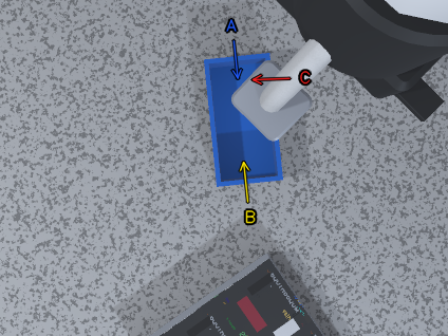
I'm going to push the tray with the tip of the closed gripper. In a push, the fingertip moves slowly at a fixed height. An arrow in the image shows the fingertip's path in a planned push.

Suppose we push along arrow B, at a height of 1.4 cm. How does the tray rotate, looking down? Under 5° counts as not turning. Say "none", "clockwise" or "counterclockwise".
none

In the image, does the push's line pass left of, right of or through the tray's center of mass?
Through it

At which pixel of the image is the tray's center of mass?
(242, 120)

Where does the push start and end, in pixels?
From (247, 202) to (243, 162)
